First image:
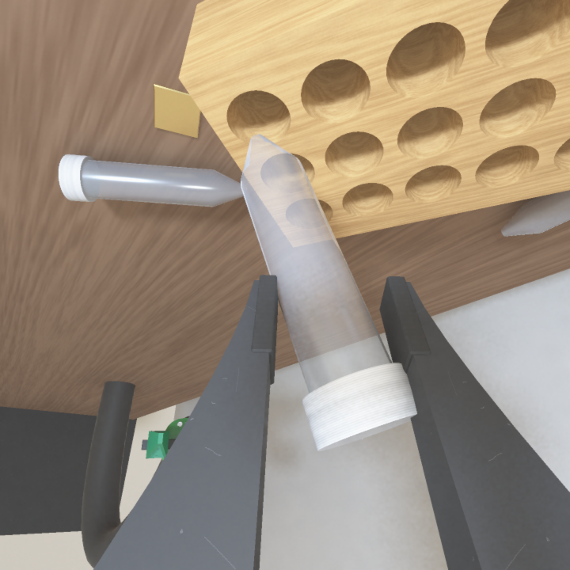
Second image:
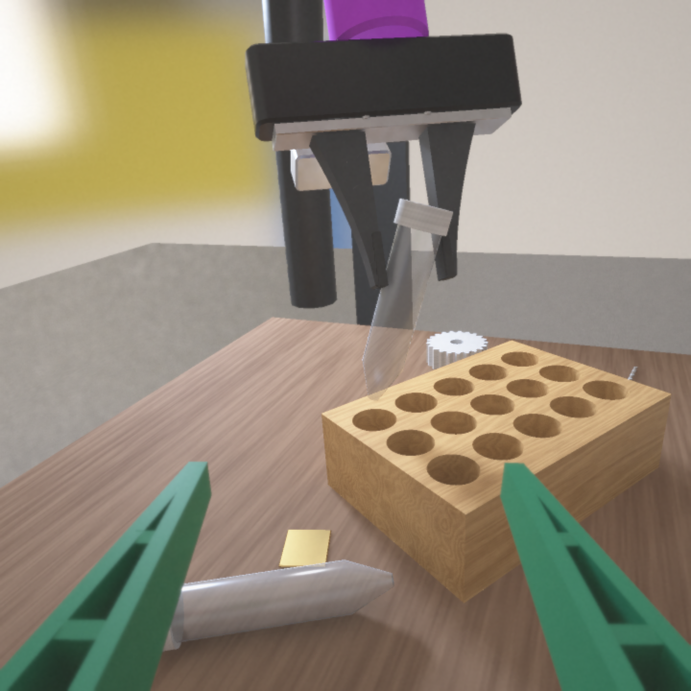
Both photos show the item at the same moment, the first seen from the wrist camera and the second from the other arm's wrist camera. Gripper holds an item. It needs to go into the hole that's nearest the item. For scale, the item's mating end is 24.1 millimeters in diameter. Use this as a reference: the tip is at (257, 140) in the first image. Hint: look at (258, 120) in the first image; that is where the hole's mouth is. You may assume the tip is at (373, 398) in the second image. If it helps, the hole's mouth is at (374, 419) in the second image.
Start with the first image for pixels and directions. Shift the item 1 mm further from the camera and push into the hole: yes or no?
No. Tilt the item's back end 18° to the left and 3° further from the camera, pivoting on its tip. Then make that move, and push it straight in.
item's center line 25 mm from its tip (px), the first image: (274, 185)
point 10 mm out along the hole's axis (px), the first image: (257, 137)
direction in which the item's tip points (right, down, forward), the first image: [-0.29, -0.84, 0.46]
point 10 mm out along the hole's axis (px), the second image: (373, 404)
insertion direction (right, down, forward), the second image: [0.07, 0.92, 0.37]
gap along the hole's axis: 13 mm
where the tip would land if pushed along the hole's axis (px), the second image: (374, 418)
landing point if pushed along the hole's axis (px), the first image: (259, 118)
